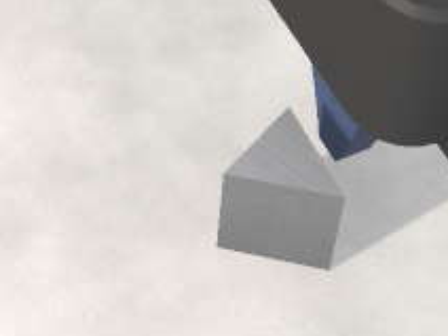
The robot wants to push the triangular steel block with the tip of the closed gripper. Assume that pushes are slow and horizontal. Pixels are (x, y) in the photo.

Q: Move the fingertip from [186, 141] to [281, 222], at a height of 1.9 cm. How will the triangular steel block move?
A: It slides, and turns counterclockwise by about 55° (seen from above).
